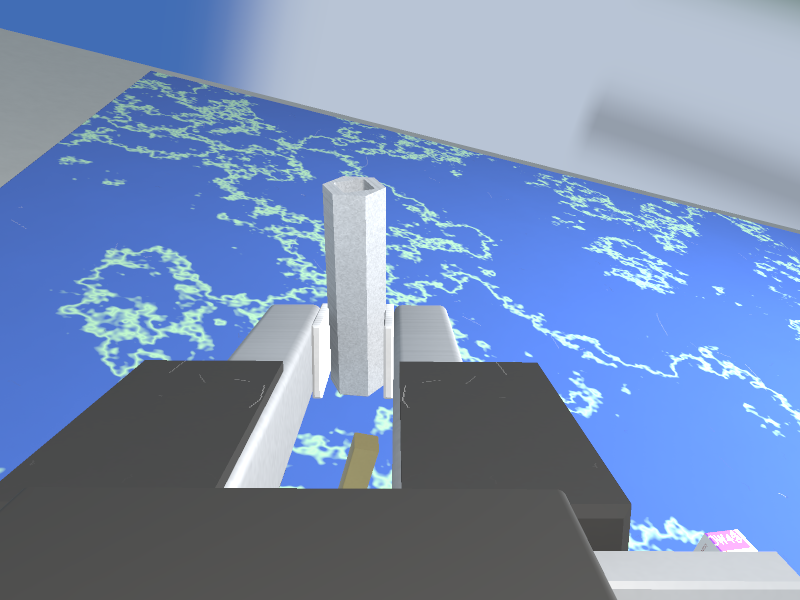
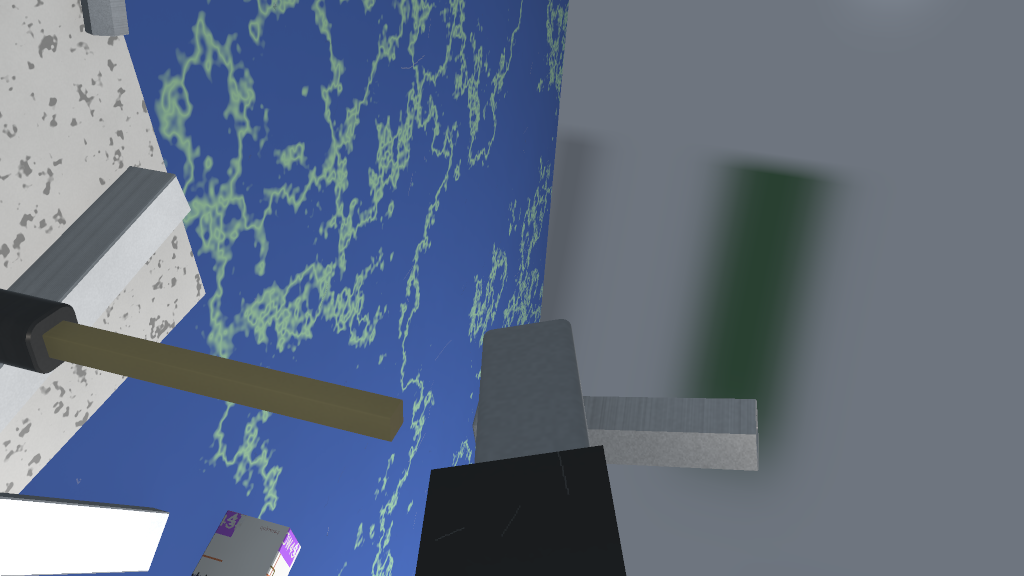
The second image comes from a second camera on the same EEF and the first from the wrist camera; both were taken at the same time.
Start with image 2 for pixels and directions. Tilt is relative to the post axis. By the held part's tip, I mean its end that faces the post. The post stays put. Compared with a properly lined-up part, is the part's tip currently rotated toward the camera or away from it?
The tip is rotated 10.0° away from the camera.
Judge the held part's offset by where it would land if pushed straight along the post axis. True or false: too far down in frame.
False
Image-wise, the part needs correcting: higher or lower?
Lower
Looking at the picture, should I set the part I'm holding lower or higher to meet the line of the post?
lower
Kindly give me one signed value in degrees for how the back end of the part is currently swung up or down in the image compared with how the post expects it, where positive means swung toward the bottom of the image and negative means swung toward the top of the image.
-10.4°
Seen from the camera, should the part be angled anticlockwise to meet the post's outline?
No
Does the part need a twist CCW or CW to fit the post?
It needs a 19.8° twist CW.
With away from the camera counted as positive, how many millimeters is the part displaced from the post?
-6.7 mm
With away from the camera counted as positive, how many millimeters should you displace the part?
6.7 mm
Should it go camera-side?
No.
